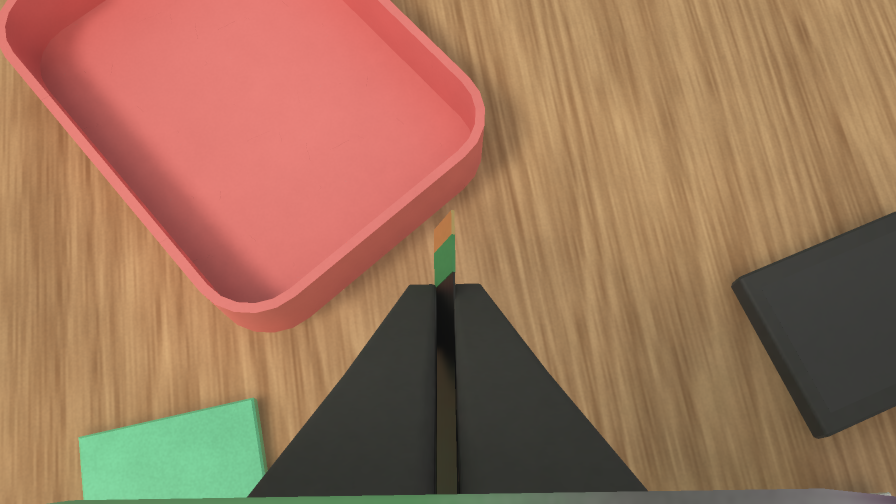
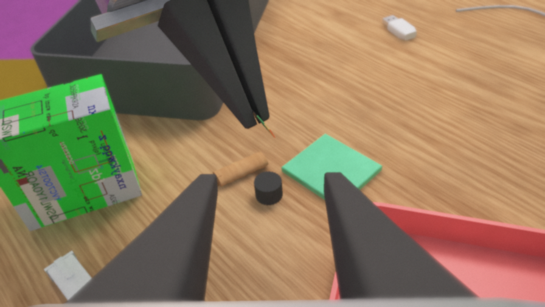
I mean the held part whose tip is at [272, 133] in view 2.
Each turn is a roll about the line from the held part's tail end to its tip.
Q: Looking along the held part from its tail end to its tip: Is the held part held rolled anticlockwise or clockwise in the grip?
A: Clockwise
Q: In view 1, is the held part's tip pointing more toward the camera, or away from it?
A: Away
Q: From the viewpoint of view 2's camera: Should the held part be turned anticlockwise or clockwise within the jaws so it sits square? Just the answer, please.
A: Clockwise
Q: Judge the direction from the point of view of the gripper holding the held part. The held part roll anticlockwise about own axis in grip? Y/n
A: No
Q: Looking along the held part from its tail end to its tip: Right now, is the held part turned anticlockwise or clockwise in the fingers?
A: Clockwise
